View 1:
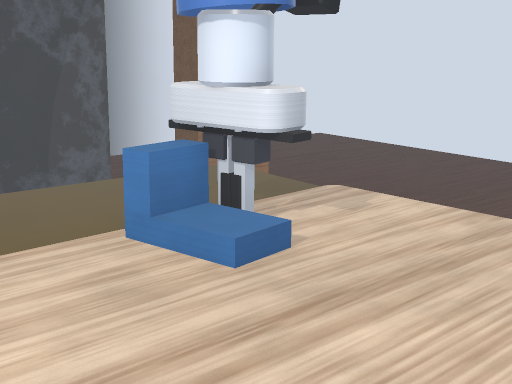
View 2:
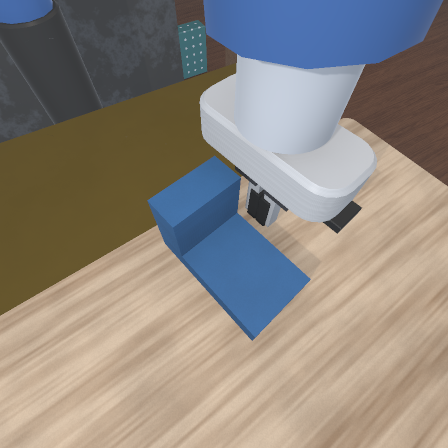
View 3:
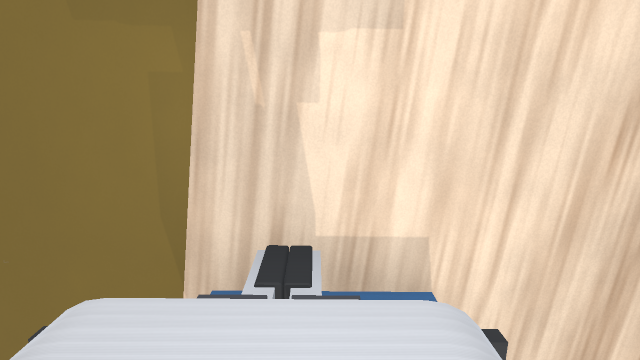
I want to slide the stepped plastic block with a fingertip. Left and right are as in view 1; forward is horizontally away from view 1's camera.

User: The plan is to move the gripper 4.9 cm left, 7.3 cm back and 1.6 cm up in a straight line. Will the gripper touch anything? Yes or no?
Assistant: Yes
